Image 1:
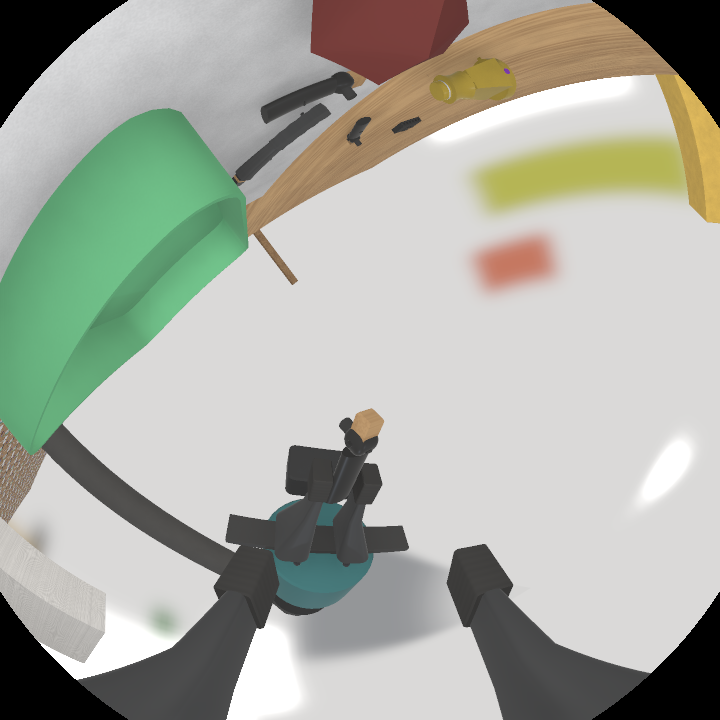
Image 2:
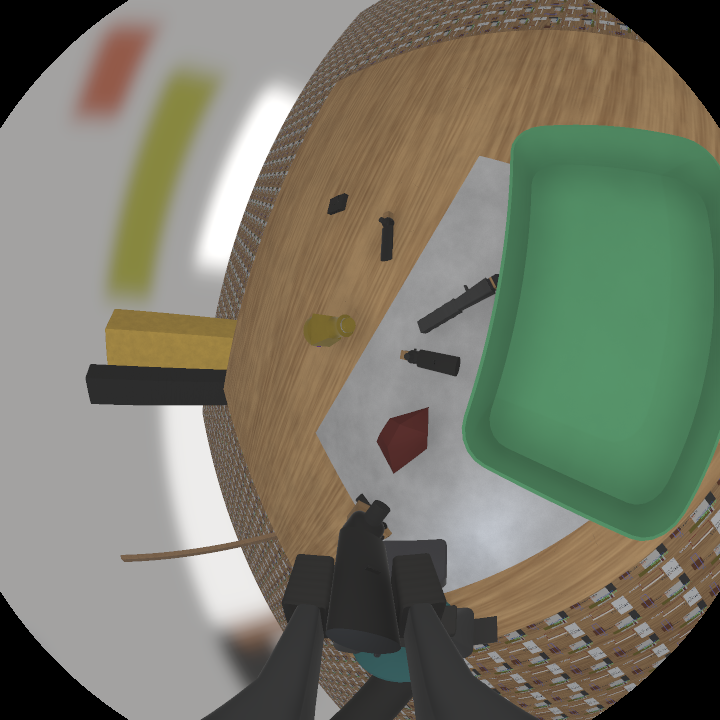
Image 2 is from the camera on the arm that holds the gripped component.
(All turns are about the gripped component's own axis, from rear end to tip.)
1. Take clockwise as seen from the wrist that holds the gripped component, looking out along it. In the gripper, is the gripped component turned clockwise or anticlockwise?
Clockwise
